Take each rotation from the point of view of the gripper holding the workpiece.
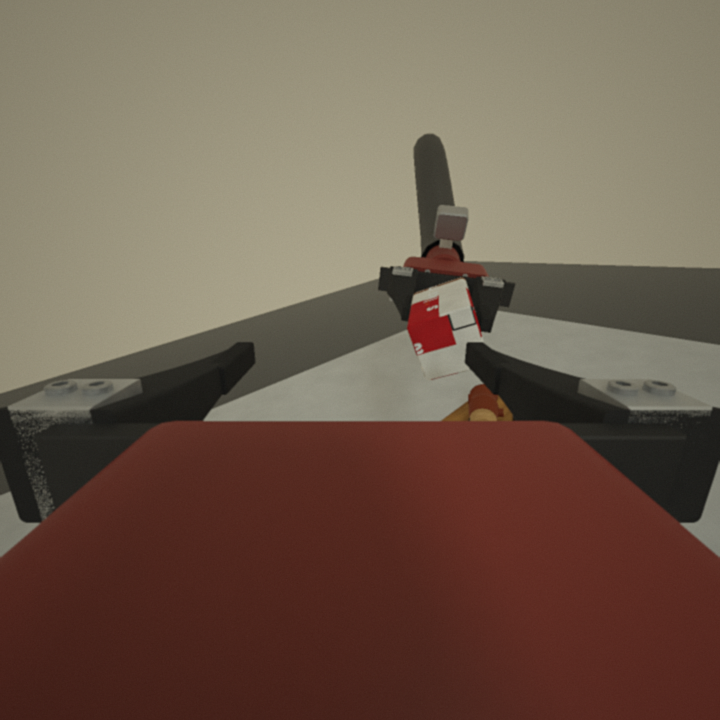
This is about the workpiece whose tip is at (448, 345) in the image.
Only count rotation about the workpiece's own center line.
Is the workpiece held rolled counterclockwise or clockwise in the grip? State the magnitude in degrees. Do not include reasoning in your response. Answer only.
Clockwise, 27.0 degrees
